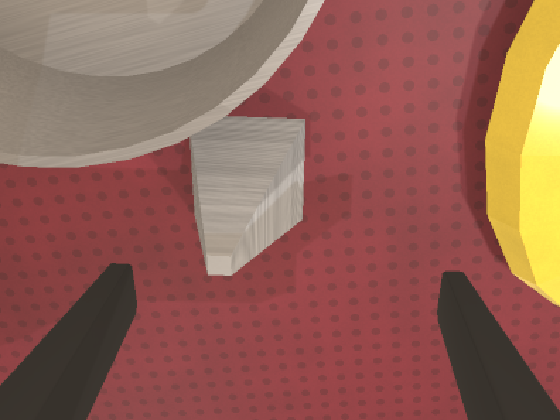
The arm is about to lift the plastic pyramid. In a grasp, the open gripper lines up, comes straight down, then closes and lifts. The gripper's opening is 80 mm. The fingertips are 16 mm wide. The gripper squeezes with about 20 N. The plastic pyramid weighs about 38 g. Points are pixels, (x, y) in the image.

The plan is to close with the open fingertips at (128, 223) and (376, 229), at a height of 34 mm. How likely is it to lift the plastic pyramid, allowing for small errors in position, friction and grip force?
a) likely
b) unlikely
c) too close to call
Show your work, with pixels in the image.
Way in: clear.
The fingers overlap it by 22 mm from their tips.
Width at the pads: 20 mm
Once gripped, the pads press on it about 20° from head-on.
Weight: about 38 g
Center of mass: (241, 190), 2 mm horizontally from the middle of where it's gripped
The pads can hold that.
Answer: a
